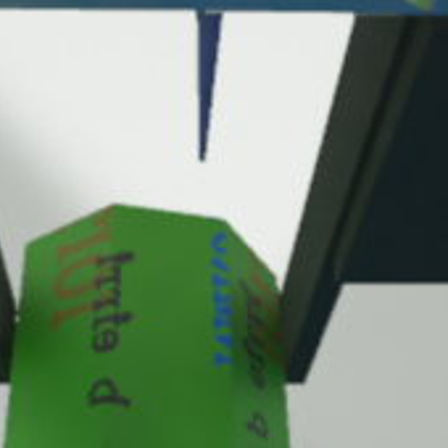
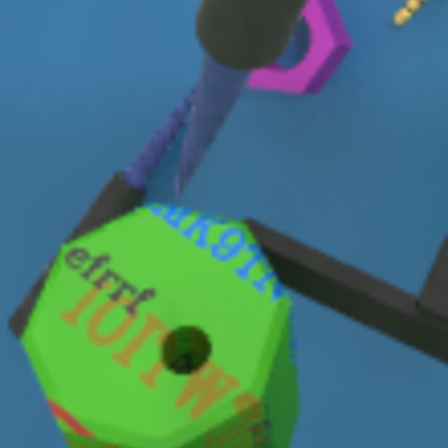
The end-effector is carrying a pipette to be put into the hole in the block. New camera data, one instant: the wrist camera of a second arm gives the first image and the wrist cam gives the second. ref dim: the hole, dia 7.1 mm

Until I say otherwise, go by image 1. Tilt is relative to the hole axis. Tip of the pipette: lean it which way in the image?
Right
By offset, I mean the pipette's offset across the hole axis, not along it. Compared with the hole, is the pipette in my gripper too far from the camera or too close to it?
It's too far from the camera.
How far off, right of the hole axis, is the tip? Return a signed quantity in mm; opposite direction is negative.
+10.9
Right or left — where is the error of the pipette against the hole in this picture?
Right
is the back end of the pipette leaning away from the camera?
no
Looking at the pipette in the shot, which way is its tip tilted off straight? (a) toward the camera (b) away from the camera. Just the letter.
b
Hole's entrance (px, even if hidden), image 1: [127, 254]
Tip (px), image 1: [202, 160]
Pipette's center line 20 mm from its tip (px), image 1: [207, 48]
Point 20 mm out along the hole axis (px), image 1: [130, 148]
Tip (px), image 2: [177, 191]
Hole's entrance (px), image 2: [185, 349]
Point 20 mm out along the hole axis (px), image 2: [170, 287]
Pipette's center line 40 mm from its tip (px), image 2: [237, 41]
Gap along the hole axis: 22.7 mm
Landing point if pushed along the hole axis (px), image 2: [193, 268]
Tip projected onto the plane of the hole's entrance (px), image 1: [204, 278]
